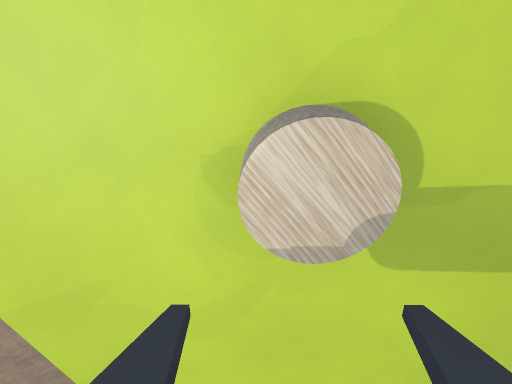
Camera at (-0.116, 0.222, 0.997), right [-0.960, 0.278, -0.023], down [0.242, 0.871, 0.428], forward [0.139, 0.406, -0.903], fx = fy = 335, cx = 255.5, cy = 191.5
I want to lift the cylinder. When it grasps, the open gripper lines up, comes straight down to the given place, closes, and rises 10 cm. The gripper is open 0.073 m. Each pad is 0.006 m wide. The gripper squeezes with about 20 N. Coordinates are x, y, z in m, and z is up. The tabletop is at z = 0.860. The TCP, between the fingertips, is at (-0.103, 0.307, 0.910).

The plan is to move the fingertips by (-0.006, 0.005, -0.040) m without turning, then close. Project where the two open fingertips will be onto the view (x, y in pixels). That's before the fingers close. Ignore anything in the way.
(223, 250) and (384, 249)

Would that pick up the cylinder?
No.

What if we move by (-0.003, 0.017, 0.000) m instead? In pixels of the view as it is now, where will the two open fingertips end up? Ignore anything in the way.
(214, 341) and (416, 342)

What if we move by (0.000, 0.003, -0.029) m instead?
(206, 264) and (378, 264)

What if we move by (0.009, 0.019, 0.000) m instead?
(186, 351) and (384, 352)
